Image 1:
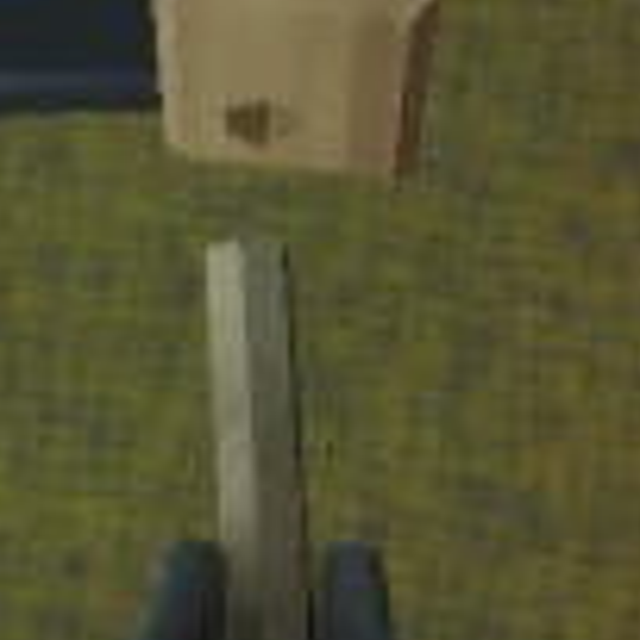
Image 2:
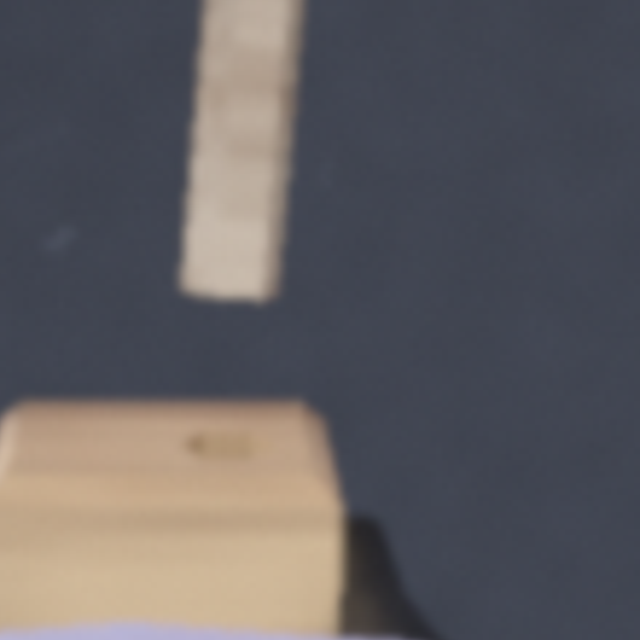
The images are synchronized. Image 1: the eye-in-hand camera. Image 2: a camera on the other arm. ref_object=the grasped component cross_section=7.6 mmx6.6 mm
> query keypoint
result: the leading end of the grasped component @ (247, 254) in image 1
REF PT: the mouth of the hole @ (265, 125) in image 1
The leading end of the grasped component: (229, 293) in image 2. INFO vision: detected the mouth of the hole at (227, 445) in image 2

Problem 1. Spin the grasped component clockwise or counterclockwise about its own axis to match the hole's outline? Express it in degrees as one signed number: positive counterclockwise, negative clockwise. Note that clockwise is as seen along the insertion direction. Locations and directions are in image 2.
-10
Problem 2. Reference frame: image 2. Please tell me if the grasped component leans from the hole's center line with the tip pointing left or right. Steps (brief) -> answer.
Tip at (229, 293)
10 mm back along its center line: (240, 165)
If it were straight, that would be at (230, 166)
The difference has a component of 9.8 px right
At about 12.86 px/mm, that's 9.8 / 12.86 = 0.8 mm
Its rear end leans asin(0.8 / 10) = 5° that way, so its tip points left
So: Left
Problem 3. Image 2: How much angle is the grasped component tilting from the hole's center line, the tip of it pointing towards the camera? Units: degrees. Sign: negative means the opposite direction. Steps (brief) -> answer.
If it were straight, the grasped component would be seen about 76° from end-on
It's seen about 87° from end-on
Its rear end leans 87 - 76 = 11° farther from the camera, so its tip points closer to the camera
So: +11
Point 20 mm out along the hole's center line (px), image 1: (236, 332)
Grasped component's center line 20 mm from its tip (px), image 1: (261, 477)
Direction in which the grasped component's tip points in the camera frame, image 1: [-0.06, -0.97, 0.22]
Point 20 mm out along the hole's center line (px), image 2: (230, 200)
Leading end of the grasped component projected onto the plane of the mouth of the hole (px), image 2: (227, 445)
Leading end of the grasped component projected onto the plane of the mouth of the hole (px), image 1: (265, 125)
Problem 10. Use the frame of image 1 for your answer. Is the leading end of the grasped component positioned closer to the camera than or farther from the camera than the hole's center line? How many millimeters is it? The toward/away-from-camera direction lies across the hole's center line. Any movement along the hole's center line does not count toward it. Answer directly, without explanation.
0.0 mm
